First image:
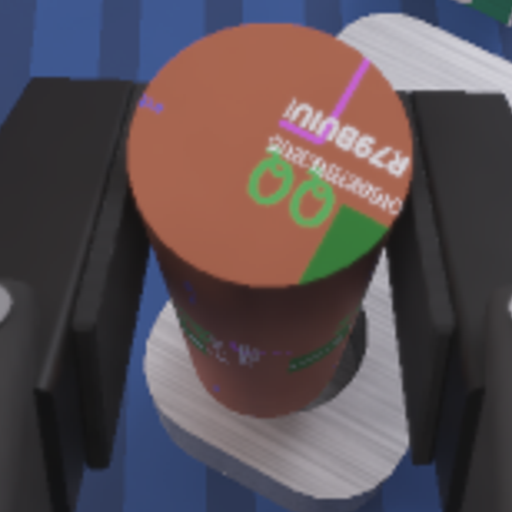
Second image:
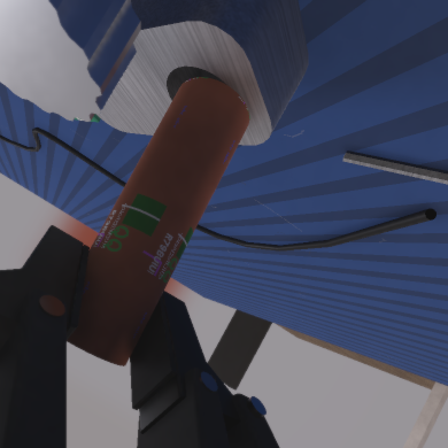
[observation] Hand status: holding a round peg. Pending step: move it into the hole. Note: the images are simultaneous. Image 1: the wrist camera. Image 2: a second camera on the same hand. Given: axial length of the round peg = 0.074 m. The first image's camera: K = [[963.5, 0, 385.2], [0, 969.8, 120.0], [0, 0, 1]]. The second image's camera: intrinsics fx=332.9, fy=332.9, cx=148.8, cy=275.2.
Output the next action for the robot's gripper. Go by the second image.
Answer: Swing the round peg's back end 4° farther from the camera, pivoting on its tip. Shift the round peg 3.4 mm left and 0.8 mm farther from the camera. Then slide it straight in.
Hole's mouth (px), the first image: x=287, y=330
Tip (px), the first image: x=267, y=340
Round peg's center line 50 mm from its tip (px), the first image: x=270, y=237
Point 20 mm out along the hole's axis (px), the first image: x=292, y=285
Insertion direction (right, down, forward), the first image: [-0.12, 0.48, 0.87]
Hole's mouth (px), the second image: x=203, y=101
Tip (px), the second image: x=212, y=110
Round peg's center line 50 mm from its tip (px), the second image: x=130, y=263
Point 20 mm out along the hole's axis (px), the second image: x=169, y=161
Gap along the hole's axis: 1.1 mm
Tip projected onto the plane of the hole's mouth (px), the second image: x=214, y=106
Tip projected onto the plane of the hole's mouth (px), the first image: x=266, y=342
